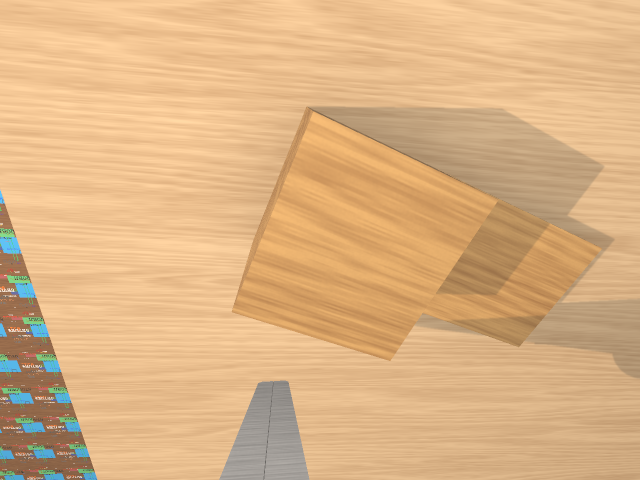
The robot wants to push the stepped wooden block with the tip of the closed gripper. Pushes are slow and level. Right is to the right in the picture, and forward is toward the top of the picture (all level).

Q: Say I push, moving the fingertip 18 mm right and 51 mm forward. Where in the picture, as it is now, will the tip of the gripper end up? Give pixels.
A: [324, 257]

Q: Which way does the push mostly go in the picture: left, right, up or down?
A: up

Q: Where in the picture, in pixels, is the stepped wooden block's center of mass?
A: [386, 237]

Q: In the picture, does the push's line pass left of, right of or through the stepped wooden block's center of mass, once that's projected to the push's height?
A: Left of it

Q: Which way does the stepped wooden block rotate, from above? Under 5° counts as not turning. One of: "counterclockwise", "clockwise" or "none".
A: clockwise
